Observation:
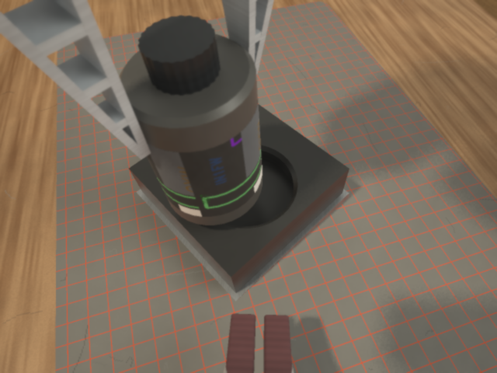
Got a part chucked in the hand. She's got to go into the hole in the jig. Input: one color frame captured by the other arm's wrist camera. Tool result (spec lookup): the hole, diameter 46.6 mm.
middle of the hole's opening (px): [247, 182]
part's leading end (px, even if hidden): [214, 184]
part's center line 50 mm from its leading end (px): [194, 107]
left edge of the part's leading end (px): [171, 192]

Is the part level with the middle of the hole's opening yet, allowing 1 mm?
no
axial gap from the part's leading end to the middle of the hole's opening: 8.3 mm
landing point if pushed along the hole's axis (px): [217, 193]
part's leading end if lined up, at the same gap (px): [245, 173]

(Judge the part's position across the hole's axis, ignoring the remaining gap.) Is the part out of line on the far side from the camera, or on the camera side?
On the camera side, 2.8 mm.

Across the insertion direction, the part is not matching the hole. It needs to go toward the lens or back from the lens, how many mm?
Back from the lens, 2.8 mm.

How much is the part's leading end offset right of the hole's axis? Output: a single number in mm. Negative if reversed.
-15.5

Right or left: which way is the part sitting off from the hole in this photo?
left
